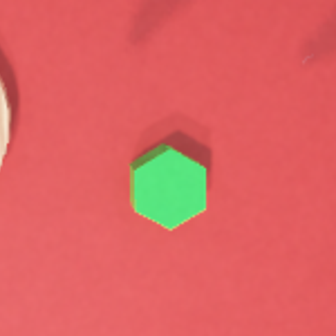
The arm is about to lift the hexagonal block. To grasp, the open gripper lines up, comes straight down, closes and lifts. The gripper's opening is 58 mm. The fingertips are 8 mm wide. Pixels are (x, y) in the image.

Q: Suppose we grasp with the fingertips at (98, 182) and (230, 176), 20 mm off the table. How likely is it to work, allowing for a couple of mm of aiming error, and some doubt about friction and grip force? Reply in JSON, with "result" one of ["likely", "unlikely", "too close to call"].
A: {"result": "unlikely"}
